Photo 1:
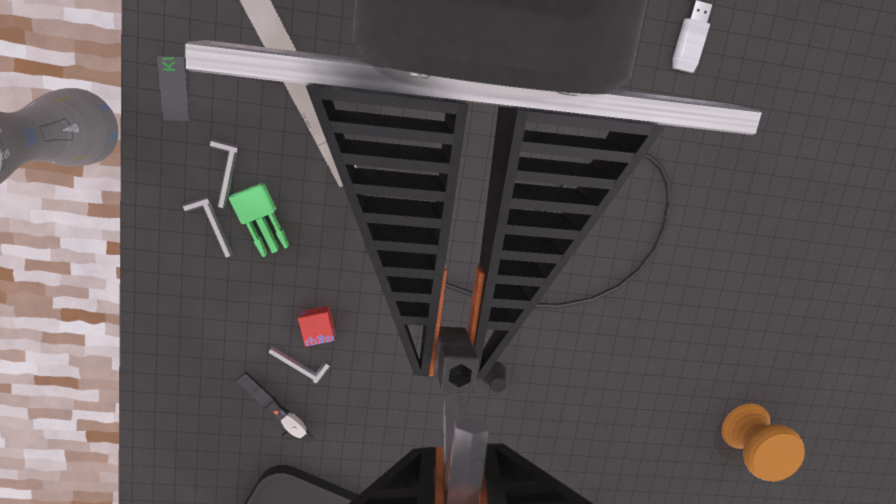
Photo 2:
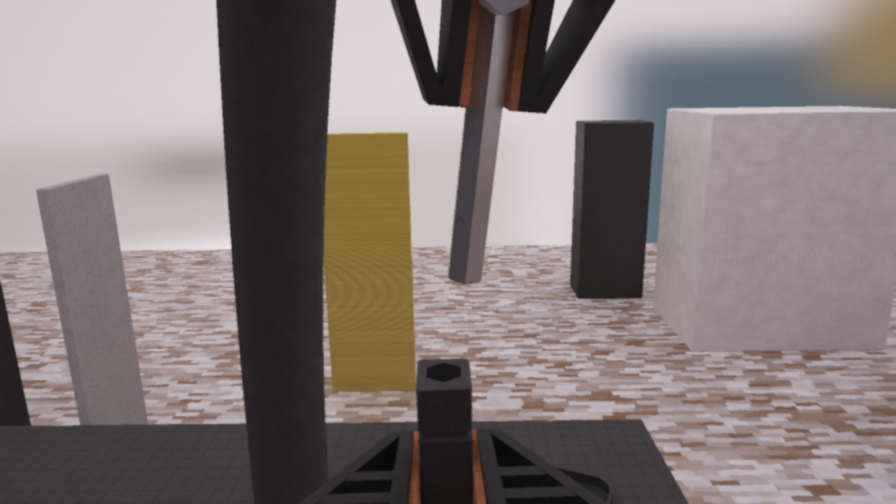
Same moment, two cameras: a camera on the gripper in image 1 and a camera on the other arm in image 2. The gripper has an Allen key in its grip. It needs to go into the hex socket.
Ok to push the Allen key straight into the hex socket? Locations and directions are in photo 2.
No. Tilt the Allen key's tail end 7° left and 3° to the far side, pivoting on its tip. Shift the Allen key 3.5 mm left and 0.5 mm to the far side. Then slide it straight in.
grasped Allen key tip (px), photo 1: (455,403)
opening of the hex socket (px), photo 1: (460,375)
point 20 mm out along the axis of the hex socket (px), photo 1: (473,414)
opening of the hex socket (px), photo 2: (443,372)
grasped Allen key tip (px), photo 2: (464,277)
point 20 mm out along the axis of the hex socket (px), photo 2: (440,253)
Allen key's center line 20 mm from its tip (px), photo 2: (479,146)
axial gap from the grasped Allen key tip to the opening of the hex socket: 16.3 mm
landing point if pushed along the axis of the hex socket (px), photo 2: (465,373)
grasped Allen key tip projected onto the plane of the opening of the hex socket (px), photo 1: (446,372)
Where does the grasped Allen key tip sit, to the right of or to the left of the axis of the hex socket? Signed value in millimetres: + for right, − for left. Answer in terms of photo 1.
-3.0
